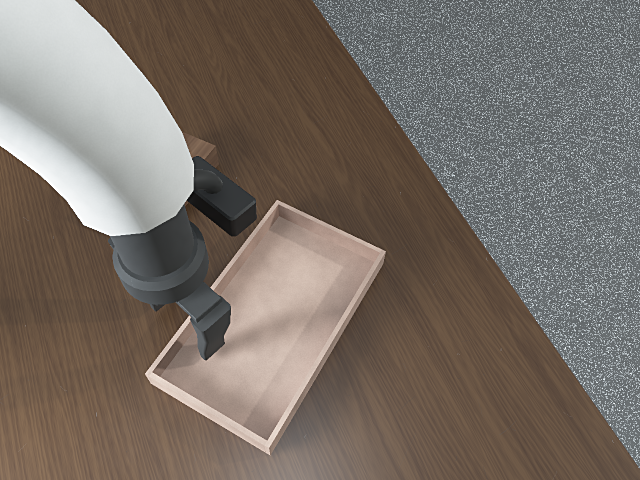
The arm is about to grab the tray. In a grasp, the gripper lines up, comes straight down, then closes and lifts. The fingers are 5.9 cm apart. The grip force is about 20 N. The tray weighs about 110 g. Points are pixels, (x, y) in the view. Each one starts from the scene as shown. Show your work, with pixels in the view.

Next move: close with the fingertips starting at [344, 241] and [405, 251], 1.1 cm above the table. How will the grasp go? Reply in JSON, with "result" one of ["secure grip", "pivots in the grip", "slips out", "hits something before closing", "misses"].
Way in: a finger hits the tray at [345, 232].
Answer: {"result": "hits something before closing"}

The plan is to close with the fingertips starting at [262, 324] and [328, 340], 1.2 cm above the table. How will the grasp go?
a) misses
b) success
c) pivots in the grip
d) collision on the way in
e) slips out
Way in: a finger hits the tray at [339, 329].
Answer: d

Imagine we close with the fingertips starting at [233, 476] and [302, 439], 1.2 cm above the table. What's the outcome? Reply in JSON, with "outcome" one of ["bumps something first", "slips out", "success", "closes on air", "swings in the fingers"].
Way in: clear.
The fingers overlap it by 1.1 cm from their tips.
They meet a corner or a slope.
That's too steep for friction to hold.
Answer: {"outcome": "slips out"}

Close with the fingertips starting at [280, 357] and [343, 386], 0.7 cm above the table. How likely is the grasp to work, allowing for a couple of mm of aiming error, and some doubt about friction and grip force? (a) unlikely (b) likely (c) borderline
Way in: clear.
The fingers overlap it by 1.5 cm from their tips.
Width at the pads: 0.4 cm
Once gripped, the pads press on it about 5° from head-on.
Weight: about 110 g
Center of mass: [274, 316], 6.4 cm horizontally from the middle of where it's gripped
The pads can hold that.
Answer: b

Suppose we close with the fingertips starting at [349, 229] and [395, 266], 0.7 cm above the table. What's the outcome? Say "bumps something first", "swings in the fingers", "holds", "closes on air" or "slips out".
Way in: clear.
The fingers overlap it by 1.6 cm from their tips.
They meet a corner or a slope.
That's too steep for friction to hold.
Answer: slips out
